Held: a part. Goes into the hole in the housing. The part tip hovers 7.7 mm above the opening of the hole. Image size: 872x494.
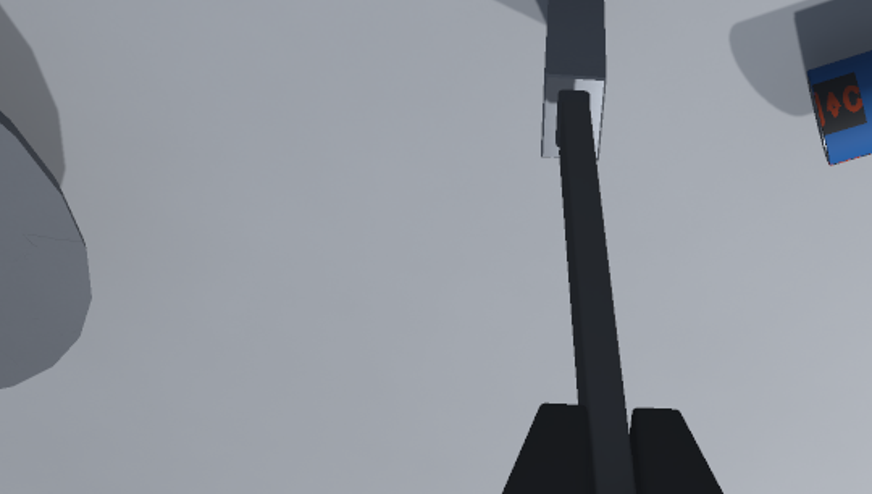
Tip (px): (574, 129)
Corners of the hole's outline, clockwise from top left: (558, 88), (591, 91), (586, 149), (554, 147)
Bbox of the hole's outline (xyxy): [554, 88, 591, 149]
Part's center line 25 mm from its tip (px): (583, 222)
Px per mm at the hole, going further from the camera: 5.1
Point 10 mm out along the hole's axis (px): (572, 152)
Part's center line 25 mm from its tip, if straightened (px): (573, 222)
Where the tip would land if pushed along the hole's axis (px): (574, 104)
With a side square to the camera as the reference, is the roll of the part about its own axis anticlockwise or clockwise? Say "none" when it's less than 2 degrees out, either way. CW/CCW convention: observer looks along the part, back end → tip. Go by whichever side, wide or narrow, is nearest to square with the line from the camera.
Clockwise
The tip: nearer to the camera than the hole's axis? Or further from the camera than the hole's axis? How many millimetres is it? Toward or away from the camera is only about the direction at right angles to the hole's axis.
3.0 mm nearer
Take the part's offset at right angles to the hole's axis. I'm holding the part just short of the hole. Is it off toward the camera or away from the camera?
It's off toward the camera.
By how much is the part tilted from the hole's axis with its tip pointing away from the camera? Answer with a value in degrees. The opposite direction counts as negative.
0
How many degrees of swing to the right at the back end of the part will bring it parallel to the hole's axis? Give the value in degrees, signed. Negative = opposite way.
-3
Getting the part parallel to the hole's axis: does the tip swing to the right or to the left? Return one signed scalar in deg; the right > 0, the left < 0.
3
